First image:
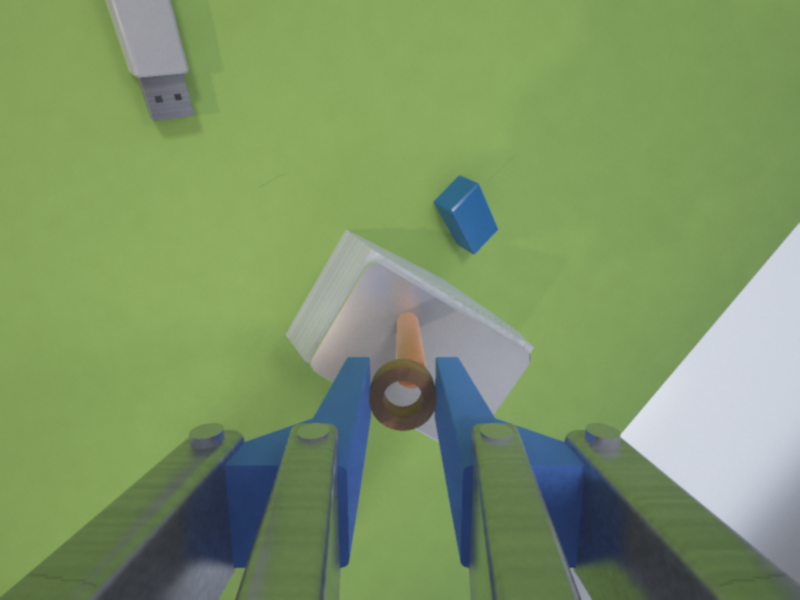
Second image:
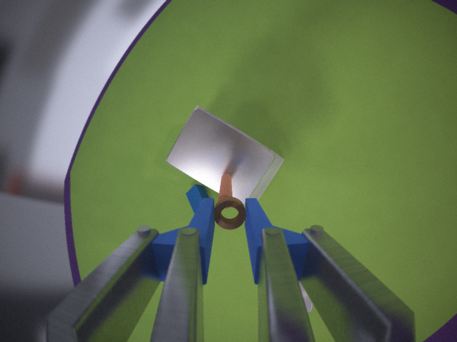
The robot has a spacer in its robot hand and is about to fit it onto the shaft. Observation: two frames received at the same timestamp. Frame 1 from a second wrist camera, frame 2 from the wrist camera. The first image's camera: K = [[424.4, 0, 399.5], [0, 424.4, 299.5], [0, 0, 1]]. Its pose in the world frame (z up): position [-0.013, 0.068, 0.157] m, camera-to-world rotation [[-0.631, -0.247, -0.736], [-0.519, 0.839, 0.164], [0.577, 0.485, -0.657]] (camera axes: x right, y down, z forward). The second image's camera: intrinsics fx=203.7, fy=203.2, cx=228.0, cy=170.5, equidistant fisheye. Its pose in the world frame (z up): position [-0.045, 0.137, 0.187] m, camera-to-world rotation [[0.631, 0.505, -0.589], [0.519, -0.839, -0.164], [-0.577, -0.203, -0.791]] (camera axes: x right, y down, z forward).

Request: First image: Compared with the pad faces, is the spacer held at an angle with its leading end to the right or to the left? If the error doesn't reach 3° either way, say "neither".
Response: neither

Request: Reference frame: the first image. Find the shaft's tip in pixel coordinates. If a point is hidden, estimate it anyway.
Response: (411, 376)

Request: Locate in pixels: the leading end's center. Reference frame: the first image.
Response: (402, 388)

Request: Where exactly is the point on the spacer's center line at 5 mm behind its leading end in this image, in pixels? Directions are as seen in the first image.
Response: (402, 397)

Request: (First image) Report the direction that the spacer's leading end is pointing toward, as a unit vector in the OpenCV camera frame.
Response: [0.00, -0.19, 0.98]

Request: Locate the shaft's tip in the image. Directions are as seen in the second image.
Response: (225, 202)

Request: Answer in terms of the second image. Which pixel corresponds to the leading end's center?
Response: (229, 210)

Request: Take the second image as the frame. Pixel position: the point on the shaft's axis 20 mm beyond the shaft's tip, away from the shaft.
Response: (224, 216)

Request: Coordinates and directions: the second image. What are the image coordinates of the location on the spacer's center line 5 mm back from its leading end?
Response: (229, 214)

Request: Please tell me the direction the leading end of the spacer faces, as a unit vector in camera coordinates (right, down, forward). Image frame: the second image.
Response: [0.00, -0.19, 0.98]

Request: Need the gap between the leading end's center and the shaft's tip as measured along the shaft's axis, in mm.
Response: 10.4

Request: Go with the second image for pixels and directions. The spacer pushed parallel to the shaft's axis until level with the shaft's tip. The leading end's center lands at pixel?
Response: (229, 203)

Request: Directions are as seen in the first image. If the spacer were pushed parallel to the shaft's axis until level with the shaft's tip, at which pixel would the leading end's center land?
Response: (402, 373)

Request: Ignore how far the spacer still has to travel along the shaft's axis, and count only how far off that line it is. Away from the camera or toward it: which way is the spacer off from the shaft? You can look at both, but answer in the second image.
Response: away

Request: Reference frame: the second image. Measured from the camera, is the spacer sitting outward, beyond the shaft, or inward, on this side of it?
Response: Outward
